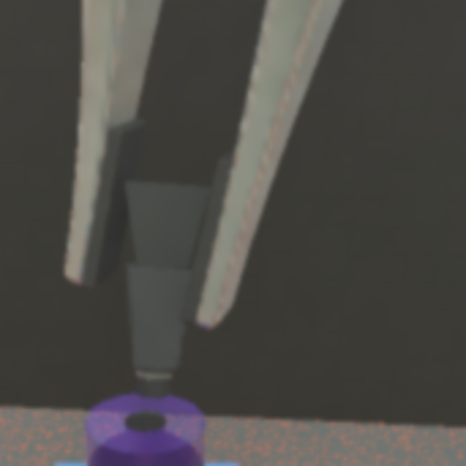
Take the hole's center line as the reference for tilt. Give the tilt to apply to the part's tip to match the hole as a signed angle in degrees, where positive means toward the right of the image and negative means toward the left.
+4.1°
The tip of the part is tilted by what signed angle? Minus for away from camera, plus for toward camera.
+15.2°
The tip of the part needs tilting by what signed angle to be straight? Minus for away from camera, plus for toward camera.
-15.2°
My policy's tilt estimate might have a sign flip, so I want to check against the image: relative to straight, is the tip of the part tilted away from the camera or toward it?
The tip is tilted toward the camera.
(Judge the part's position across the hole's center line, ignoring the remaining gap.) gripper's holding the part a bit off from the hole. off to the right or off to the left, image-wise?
to the right
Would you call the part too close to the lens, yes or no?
No
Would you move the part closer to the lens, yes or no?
Yes
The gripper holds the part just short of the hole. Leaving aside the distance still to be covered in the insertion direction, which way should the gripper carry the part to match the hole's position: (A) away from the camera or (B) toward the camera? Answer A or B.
B
